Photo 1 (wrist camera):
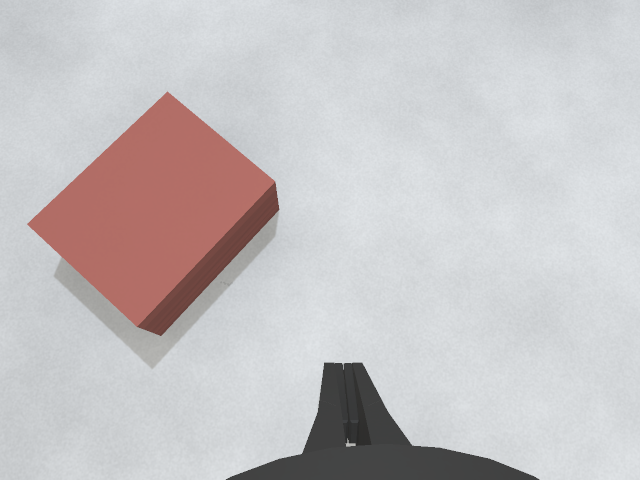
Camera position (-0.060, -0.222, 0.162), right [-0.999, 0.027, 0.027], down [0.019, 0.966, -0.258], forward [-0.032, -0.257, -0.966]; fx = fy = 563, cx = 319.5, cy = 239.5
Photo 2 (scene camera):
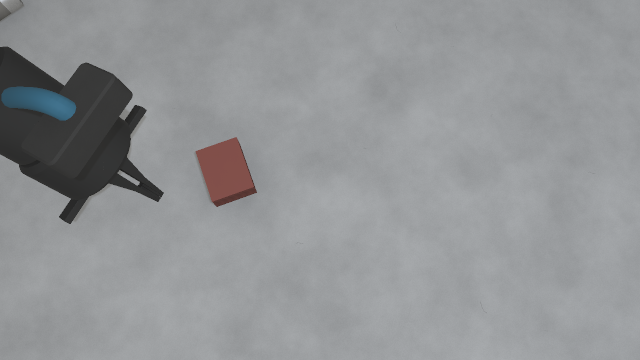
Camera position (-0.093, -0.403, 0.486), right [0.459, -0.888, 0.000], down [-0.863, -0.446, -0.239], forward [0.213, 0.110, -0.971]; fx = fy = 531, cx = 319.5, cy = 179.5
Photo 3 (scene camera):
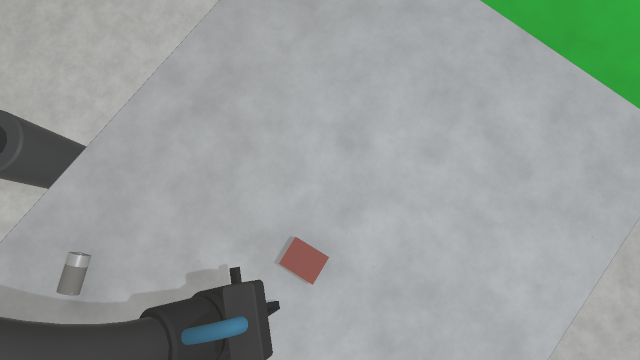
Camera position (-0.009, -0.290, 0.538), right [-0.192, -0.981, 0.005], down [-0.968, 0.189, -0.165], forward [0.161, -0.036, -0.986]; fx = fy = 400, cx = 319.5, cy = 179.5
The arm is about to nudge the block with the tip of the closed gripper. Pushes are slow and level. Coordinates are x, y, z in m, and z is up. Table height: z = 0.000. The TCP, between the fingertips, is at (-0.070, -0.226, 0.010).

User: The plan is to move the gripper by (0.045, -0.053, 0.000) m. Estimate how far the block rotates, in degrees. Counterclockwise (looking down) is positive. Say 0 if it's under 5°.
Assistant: 32

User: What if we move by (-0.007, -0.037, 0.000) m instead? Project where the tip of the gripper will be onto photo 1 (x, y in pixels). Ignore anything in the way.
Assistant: (363, 237)

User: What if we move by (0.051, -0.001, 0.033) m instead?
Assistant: (105, 370)
